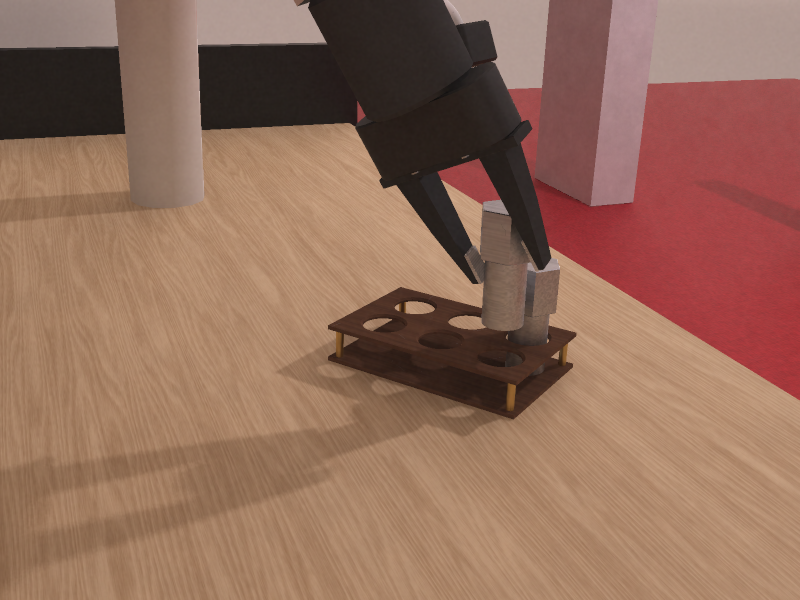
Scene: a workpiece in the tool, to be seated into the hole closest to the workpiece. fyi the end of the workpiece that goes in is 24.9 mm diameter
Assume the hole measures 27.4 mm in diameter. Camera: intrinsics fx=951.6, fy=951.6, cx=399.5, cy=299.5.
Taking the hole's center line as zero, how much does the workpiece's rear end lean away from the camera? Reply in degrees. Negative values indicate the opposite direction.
0
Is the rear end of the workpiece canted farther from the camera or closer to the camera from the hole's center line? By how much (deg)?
0°
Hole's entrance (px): [500, 356]
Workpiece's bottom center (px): [502, 322]
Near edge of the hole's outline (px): [499, 365]
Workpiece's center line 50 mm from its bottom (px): [507, 242]
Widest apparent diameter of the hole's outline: 46 px
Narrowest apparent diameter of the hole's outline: 19 px
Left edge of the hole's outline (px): [477, 354]
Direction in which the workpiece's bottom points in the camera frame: [-0.02, 0.93, 0.37]
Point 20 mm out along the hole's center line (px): [502, 325]
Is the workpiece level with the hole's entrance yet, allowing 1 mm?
No
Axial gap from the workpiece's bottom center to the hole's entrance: 22 mm
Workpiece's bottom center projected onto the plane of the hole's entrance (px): [499, 356]
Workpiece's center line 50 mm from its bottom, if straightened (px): [508, 242]
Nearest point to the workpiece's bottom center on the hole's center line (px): [502, 322]
